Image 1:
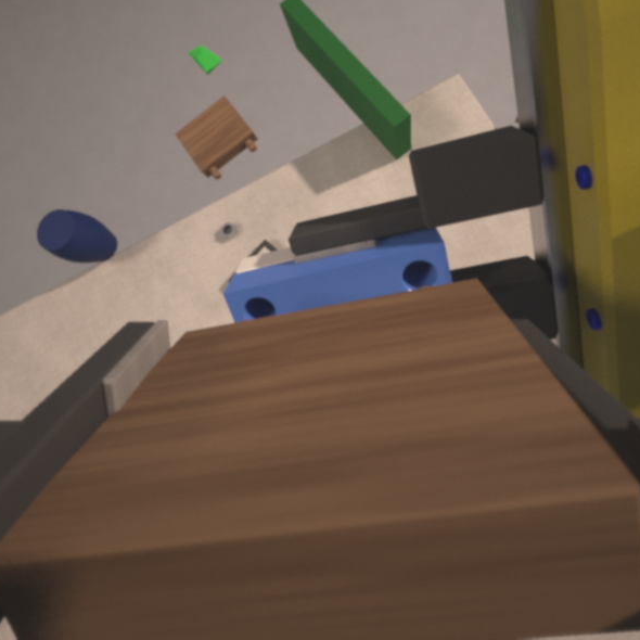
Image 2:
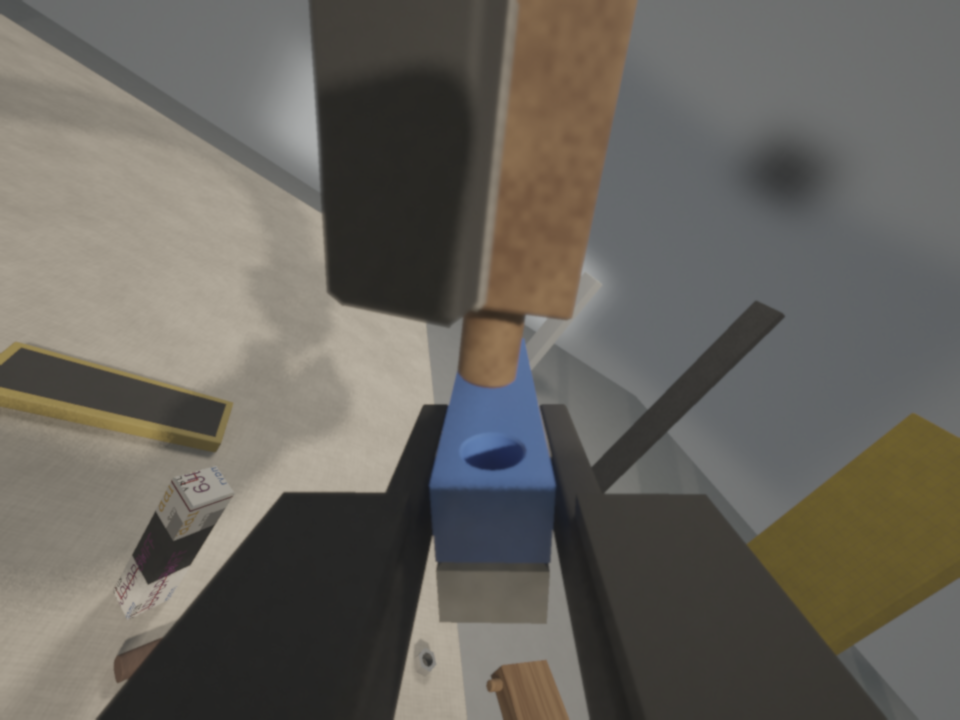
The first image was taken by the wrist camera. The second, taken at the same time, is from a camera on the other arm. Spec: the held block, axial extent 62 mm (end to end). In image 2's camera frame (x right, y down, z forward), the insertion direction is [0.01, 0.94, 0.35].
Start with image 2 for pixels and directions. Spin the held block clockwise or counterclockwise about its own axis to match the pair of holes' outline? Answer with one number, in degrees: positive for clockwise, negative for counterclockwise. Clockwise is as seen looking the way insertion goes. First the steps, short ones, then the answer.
Across its leading end, its midline runs from (472, 327) to (513, 333)
Matched to the pair of holes, that would run from (472, 328) to (513, 333)
So it's rolled about 2° clockwise
Answer: -2
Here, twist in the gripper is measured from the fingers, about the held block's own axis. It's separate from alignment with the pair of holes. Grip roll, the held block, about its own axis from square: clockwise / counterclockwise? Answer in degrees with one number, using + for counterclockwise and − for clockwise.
+12
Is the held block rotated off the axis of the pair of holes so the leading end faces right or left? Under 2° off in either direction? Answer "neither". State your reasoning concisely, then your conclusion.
Leading end at (493, 330)
30 mm back along its center line: (519, 134)
If it were straight, that would be at (492, 132)
The difference has a component of 27.2 px right
At about 6.87 px/mm, that's 27.2 / 6.87 = 4.0 mm
Its back end leans asin(4.0 / 30) = 8° that way, so its leading end points left
Answer: Left
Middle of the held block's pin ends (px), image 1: (335, 317)
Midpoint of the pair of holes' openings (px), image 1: (337, 295)
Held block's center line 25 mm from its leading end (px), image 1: (326, 376)
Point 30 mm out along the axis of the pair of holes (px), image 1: (333, 372)
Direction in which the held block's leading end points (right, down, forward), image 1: [0.09, -0.24, 0.97]
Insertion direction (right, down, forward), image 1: [0.05, -0.37, 0.93]
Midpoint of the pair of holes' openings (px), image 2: (493, 385)
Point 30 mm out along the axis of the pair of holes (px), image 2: (493, 208)
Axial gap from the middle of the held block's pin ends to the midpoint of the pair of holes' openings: 10.3 mm
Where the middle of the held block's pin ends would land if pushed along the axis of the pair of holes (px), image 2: (493, 385)
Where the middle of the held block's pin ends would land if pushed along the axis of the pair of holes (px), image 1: (337, 295)
